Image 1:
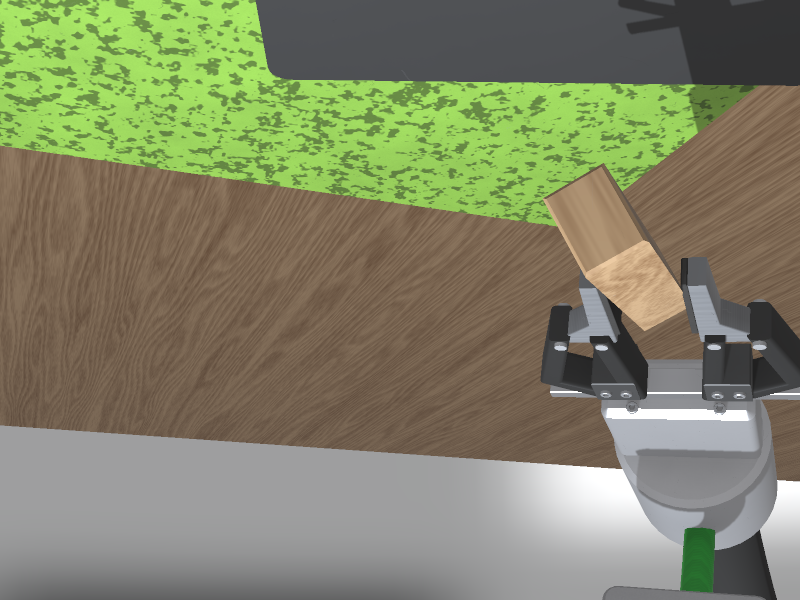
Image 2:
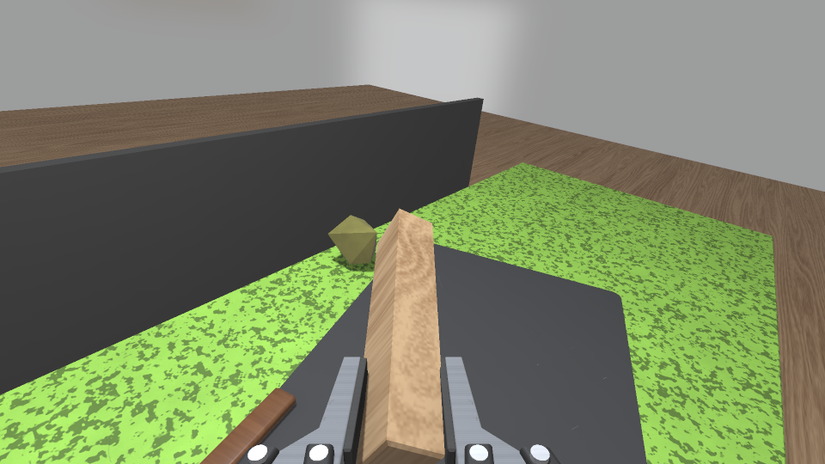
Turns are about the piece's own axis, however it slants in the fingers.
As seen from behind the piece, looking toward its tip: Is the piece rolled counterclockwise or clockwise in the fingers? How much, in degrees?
Clockwise, 28°
